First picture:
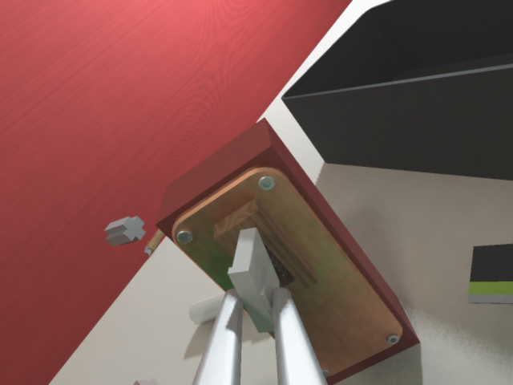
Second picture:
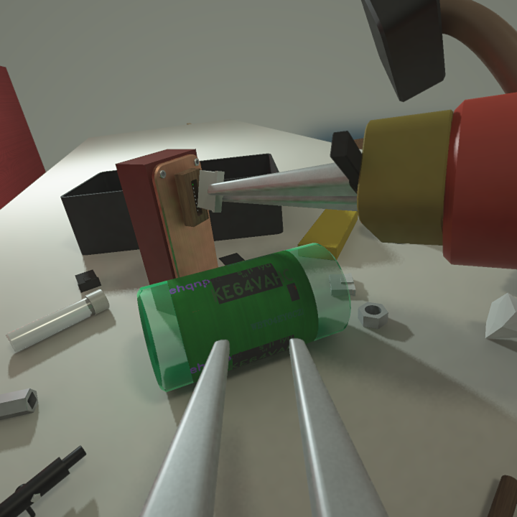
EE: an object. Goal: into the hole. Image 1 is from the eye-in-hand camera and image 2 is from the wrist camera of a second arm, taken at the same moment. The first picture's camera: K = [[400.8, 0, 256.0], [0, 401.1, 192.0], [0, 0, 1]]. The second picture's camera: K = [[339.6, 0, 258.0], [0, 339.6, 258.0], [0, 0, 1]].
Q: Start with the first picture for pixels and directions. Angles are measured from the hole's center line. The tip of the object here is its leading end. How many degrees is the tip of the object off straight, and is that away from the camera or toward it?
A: 6°, toward the camera
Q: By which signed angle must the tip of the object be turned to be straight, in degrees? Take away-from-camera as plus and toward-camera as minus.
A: +6°
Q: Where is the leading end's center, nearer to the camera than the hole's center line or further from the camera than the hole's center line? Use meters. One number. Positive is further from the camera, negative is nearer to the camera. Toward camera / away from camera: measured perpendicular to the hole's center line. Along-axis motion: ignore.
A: -0.0055
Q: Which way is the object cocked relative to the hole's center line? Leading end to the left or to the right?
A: right
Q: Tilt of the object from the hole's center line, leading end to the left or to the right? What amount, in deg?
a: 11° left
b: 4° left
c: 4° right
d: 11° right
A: d
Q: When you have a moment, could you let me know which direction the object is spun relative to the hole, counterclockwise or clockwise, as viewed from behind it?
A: Clockwise
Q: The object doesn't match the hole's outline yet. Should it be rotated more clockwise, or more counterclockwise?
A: It should be rotated more counterclockwise.
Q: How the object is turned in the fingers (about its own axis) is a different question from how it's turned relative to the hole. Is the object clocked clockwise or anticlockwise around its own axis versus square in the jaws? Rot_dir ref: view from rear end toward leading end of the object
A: anticlockwise
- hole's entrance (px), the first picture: [268, 261]
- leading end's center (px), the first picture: [260, 256]
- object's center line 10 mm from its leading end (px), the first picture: [257, 282]
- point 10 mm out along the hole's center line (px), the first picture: [271, 283]
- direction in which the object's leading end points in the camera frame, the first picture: [0.11, -0.59, 0.80]
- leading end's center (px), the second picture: [201, 189]
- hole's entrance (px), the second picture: [197, 197]
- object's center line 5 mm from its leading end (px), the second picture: [206, 189]
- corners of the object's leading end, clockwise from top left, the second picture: [199, 170], [205, 170], [203, 207], [197, 207]
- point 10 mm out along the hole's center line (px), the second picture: [209, 199]
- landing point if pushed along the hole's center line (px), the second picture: [196, 188]
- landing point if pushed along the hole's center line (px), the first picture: [259, 248]
